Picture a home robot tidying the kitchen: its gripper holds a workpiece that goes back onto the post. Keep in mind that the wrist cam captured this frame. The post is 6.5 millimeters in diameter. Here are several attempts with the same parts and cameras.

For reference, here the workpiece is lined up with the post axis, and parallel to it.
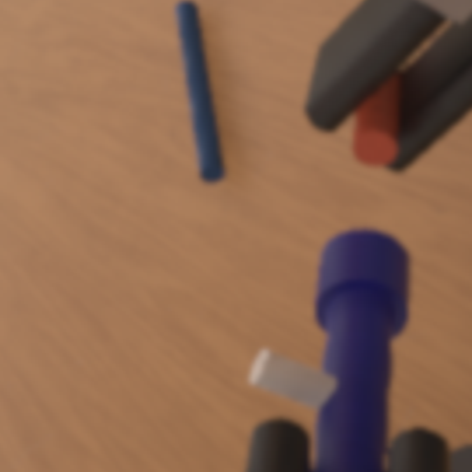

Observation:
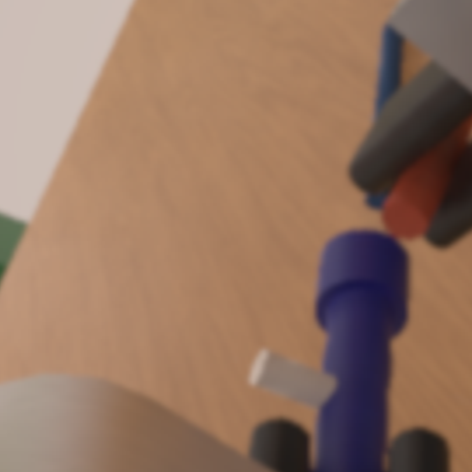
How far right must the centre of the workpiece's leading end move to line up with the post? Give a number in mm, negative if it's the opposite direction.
2.1

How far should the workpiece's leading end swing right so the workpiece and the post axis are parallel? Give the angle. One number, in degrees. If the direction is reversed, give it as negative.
15.5

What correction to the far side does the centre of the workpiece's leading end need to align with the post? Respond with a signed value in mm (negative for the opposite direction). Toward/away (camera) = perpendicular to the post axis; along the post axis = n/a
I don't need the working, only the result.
-0.8

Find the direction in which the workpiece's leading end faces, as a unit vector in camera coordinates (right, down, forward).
[0.05, -0.60, 0.79]

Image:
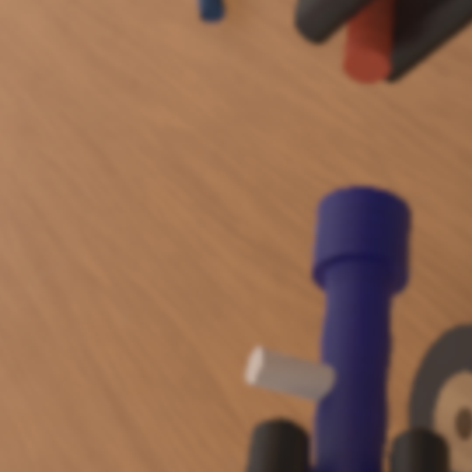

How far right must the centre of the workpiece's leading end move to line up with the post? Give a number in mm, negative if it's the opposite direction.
-1.3

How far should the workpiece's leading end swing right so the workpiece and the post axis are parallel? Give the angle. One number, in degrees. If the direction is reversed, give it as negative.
0.8

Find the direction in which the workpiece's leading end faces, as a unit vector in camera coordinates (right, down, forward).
[0.05, -0.81, 0.58]

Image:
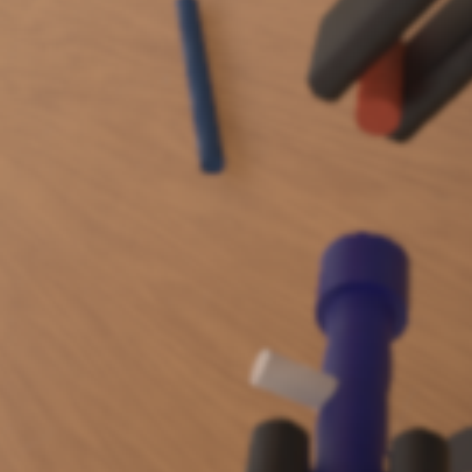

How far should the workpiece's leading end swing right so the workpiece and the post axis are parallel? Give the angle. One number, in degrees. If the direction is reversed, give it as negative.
-0.1

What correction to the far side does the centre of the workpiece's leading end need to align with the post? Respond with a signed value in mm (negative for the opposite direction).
-5.2

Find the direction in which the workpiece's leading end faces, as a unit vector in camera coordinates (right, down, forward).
[0.05, -0.59, 0.81]
